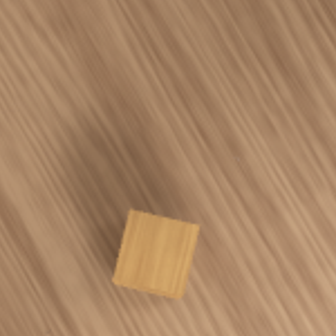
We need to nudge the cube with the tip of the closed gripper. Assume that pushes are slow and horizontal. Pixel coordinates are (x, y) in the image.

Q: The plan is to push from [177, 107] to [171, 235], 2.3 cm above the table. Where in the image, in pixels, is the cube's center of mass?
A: [155, 256]

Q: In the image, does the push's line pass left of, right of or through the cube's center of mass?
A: Right of it

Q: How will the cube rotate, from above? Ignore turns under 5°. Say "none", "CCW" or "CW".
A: CW
